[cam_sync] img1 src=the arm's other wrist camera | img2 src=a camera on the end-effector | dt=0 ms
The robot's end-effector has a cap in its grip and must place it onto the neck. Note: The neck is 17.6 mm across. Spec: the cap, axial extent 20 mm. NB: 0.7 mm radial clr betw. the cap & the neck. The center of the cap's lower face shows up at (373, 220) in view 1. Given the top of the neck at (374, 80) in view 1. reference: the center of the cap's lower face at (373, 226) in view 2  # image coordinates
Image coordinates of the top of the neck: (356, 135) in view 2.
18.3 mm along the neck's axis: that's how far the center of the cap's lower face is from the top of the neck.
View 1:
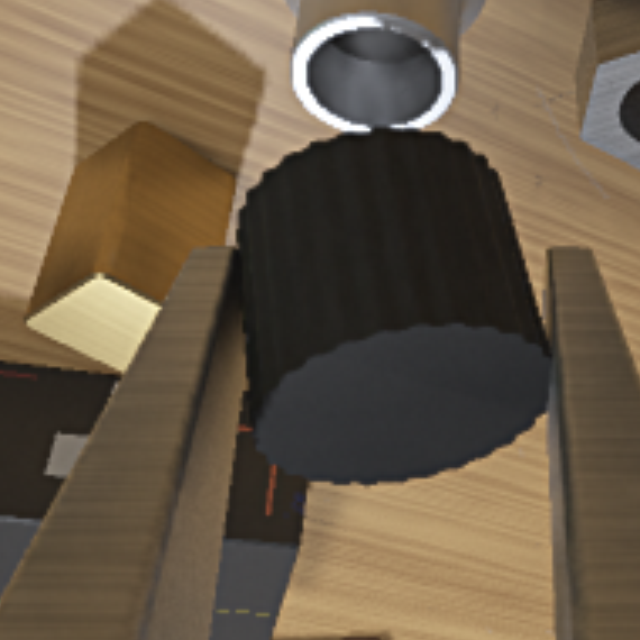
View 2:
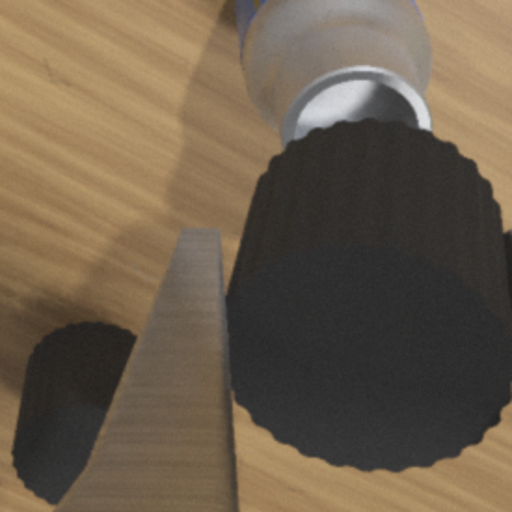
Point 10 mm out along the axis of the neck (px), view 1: (367, 151)
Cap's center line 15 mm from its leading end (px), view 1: (398, 357)
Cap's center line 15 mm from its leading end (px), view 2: (364, 323)
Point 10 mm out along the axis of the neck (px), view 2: (370, 183)
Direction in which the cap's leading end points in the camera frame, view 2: [0.24, -0.45, 0.86]
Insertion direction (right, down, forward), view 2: [0.03, -0.46, 0.89]
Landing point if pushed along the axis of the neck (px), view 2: (347, 132)
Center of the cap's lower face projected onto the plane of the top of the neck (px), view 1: (384, 82)

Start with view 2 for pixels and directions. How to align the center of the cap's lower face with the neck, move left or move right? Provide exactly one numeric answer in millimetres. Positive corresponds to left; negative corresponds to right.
-0.9

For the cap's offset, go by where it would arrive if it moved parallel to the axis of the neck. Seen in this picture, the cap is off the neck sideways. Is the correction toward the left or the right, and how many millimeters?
Toward the right, 0.9 mm

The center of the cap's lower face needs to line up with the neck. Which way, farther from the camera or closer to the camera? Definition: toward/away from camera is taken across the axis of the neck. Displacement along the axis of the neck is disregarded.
Farther

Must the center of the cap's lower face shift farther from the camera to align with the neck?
Yes

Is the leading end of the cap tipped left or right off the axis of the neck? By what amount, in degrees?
11° right

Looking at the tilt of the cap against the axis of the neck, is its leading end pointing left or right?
Right

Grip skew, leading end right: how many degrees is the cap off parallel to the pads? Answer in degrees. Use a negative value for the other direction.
12
